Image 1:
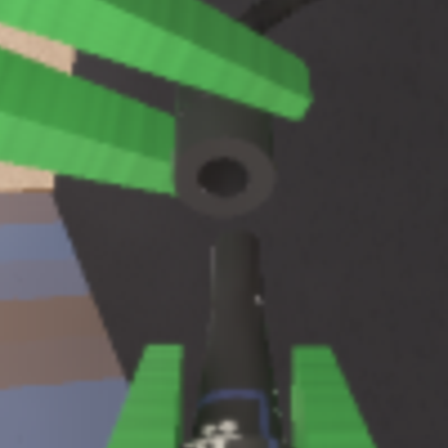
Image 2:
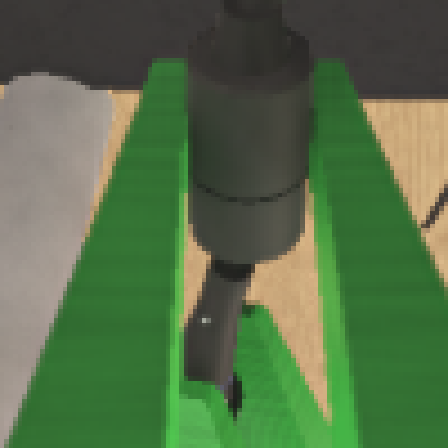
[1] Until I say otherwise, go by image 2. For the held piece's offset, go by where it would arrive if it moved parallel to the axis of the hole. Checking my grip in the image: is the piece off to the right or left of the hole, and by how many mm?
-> Left, 1.7 mm
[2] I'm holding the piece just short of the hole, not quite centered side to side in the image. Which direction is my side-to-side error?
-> Leftward.
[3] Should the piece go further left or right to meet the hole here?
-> right
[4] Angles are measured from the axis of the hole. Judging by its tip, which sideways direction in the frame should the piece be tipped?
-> Left
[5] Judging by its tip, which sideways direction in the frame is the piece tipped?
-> Right
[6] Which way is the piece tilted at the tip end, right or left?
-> Right
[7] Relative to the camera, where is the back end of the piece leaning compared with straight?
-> Away from the camera
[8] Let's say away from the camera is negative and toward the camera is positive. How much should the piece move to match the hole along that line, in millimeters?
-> +2.4 mm
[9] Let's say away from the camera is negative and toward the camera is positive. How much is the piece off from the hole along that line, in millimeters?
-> -2.4 mm
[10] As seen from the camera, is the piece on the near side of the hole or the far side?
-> far
